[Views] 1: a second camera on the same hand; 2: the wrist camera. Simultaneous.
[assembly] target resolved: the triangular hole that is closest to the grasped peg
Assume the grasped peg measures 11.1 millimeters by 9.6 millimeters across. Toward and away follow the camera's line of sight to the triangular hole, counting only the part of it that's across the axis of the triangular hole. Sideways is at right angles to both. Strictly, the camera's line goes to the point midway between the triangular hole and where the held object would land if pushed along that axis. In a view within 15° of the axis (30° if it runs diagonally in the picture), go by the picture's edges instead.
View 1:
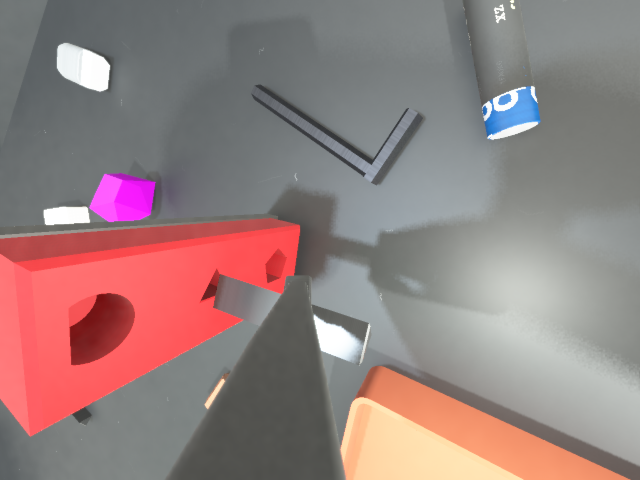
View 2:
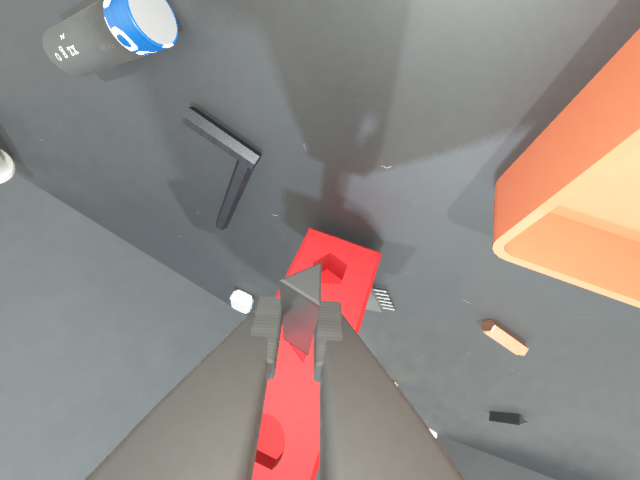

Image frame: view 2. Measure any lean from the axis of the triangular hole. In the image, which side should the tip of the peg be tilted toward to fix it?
Right
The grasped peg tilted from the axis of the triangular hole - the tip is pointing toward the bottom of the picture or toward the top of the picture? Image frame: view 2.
down
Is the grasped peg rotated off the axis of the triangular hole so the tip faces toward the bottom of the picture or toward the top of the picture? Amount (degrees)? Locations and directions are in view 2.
down, 4°
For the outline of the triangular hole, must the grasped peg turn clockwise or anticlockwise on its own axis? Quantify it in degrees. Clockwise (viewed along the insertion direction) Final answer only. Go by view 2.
clockwise, 19°
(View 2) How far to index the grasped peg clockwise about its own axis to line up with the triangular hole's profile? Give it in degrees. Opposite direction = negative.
19
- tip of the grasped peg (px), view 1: (222, 289)
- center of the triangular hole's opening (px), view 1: (216, 286)
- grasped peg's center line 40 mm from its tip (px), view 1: (336, 329)
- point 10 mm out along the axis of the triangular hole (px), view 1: (238, 296)
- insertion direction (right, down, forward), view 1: [-0.88, -0.22, 0.42]
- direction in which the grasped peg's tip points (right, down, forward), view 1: [-0.91, -0.21, 0.35]
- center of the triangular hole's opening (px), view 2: (300, 341)
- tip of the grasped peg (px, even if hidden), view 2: (300, 340)
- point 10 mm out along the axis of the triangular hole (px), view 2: (300, 336)
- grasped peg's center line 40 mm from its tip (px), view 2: (305, 296)
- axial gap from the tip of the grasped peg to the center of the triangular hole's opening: 2.7 mm
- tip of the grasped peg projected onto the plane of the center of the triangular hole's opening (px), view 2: (300, 341)
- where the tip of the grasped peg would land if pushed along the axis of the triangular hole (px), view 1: (216, 286)
